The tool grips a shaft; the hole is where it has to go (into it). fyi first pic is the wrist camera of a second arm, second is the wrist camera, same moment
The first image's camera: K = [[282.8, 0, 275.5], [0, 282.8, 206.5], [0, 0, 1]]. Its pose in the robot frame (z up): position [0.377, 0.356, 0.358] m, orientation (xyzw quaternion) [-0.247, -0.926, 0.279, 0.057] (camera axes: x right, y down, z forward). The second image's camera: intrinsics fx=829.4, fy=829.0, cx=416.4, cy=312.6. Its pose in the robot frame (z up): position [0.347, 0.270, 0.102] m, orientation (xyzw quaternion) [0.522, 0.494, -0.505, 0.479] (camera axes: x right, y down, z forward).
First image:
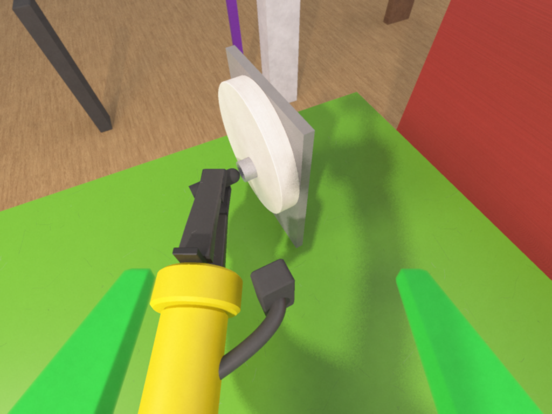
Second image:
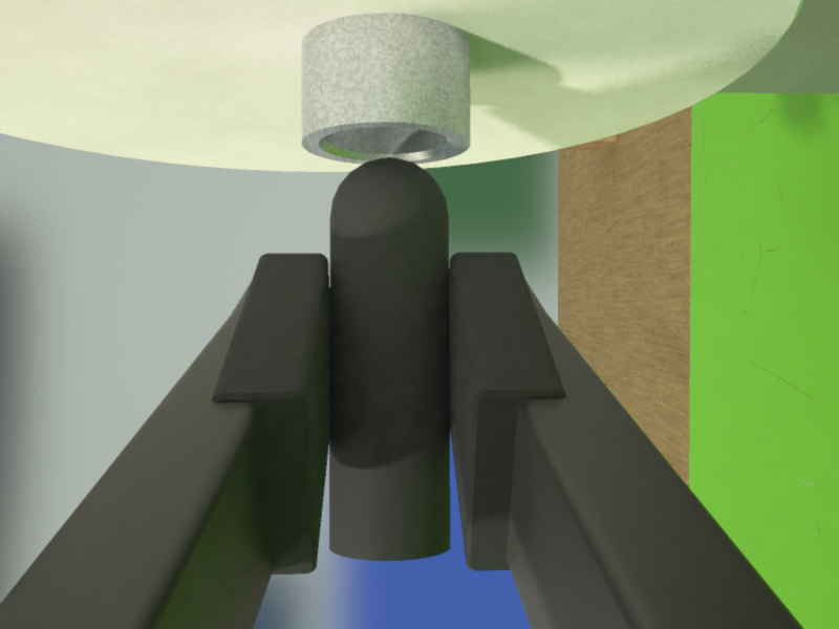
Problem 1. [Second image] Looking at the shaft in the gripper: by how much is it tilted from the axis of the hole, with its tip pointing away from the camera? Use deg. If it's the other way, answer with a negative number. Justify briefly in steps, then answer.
If it were straight, the shaft would be seen about 76° from end-on
It's seen about 76° from end-on
Its back end leans 76 - 76 = 0°
Answer: 0
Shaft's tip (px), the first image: (239, 172)
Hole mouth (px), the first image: (240, 172)
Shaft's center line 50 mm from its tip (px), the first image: (199, 190)
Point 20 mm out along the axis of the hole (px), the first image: (225, 179)
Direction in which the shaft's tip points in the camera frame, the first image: [0.87, -0.43, 0.24]
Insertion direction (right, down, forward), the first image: [0.87, -0.43, 0.24]
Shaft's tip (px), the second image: (389, 160)
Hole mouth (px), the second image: (386, 145)
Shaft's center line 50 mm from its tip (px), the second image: (389, 487)
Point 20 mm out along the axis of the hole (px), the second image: (386, 275)
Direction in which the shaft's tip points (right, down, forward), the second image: [0.00, -1.00, 0.05]
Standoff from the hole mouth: 2.1 mm
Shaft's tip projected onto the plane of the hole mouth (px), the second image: (389, 146)
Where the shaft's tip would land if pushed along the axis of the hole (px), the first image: (240, 172)
